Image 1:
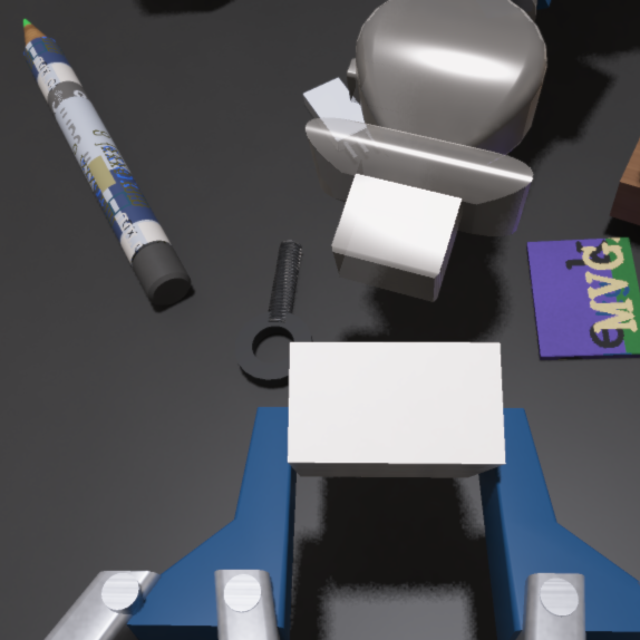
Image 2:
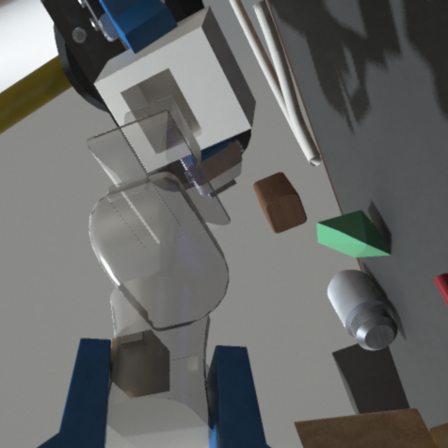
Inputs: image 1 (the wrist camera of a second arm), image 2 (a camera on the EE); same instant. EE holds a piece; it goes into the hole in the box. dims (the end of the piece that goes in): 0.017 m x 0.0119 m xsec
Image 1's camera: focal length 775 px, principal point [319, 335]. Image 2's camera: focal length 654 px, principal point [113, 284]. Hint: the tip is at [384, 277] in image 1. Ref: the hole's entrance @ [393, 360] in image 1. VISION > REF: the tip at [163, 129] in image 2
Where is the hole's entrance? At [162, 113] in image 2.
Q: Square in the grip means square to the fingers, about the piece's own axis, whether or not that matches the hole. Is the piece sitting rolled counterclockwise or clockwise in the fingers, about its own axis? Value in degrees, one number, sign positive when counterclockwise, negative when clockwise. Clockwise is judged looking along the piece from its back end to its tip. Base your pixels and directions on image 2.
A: 29
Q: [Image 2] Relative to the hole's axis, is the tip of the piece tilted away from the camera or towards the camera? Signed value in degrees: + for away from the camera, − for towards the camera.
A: -11
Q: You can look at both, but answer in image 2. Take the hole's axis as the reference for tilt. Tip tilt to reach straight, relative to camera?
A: 11° away from the camera.
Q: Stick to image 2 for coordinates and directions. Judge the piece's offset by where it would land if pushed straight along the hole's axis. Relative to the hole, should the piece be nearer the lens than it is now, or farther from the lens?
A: Farther
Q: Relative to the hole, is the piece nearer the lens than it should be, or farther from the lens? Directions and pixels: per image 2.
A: Nearer
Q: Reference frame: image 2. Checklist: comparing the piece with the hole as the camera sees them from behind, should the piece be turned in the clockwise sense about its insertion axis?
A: No
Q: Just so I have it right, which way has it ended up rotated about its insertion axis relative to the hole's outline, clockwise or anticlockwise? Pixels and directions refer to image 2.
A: Clockwise
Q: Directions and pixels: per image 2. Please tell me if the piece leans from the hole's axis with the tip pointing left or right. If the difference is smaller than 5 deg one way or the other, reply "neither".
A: left
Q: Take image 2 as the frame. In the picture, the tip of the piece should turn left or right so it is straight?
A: right
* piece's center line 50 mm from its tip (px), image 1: [468, 16]
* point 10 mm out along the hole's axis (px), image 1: [392, 296]
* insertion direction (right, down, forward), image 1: [-0.01, 0.97, -0.24]
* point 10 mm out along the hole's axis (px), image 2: [155, 130]
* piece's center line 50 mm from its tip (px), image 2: [161, 303]
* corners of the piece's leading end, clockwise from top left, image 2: [126, 112], [171, 95], [198, 144], [156, 159]
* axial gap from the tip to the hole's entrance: 14.2 mm
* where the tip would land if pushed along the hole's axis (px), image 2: [172, 104]
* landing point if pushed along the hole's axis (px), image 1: [385, 365]
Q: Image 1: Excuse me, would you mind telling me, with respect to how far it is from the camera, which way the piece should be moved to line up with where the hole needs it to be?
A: Nearer the camera
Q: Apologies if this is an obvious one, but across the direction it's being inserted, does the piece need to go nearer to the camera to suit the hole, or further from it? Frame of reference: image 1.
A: nearer
